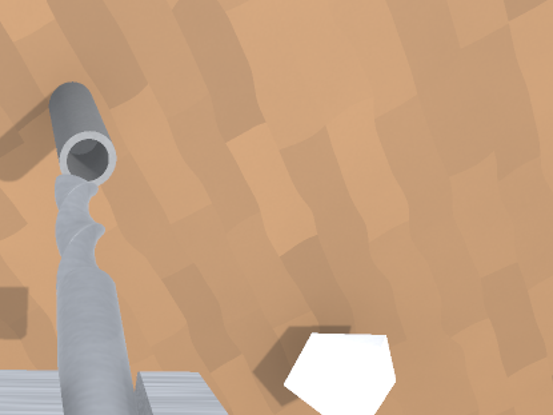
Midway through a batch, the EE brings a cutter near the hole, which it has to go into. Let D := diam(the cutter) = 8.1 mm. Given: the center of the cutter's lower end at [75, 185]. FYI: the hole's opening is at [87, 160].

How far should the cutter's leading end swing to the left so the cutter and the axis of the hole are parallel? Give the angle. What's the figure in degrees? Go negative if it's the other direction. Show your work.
Leading end at [75, 185]
50 mm back along its center line: [87, 308]
If it were straight, that would be at [104, 308]
The difference has a component of 15.9 px to the left
At about 7.78 px/mm, that's 15.9 / 7.78 = 2.0 mm
Its rear end leans asin(2.0 / 50) = 2° that way, so its leading end points to the right
So: 2
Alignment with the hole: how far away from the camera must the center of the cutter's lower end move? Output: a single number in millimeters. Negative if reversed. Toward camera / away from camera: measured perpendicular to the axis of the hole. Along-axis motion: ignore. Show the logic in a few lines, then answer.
Leading end at [75, 185], hole at [87, 160]
Gap along the axis ≈ 20.2 mm
Pushed straight in, it lands at [68, 155]
Its miss has a component of 10.6 px nearer to the camera
Scale that way ≈ 4.69 px/mm
Offset = 10.6 / 4.69 = 2.3 mm
So: 2.3
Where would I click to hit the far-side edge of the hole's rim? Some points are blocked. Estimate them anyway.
[92, 180]
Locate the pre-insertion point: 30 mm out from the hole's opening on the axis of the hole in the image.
[102, 209]
